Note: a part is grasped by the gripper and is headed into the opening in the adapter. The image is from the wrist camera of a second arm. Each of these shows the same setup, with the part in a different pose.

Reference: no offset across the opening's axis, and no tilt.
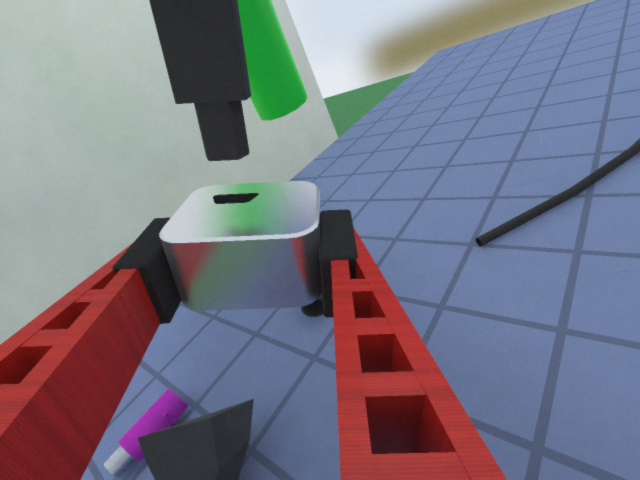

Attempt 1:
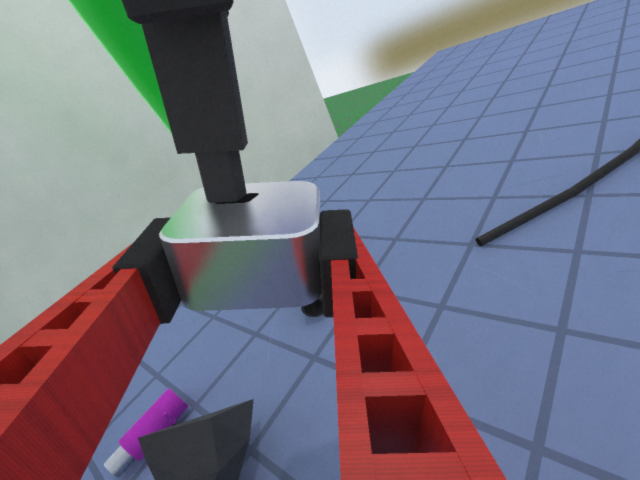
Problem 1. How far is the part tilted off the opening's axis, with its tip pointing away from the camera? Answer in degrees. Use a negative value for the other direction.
1
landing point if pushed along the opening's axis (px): (224, 199)
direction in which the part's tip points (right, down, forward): [0.05, 0.85, 0.53]

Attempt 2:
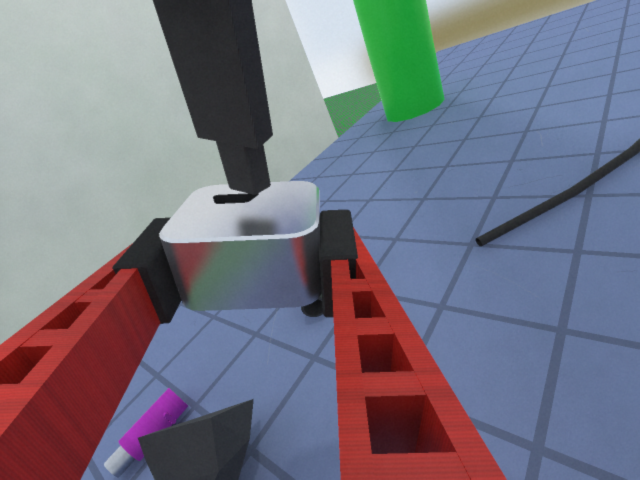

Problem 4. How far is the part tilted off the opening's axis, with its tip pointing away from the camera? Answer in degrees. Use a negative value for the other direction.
13

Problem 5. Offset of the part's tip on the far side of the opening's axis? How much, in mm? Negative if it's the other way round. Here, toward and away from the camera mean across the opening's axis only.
-5.0
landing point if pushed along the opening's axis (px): (250, 204)
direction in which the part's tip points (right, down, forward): [0.05, 0.71, 0.70]
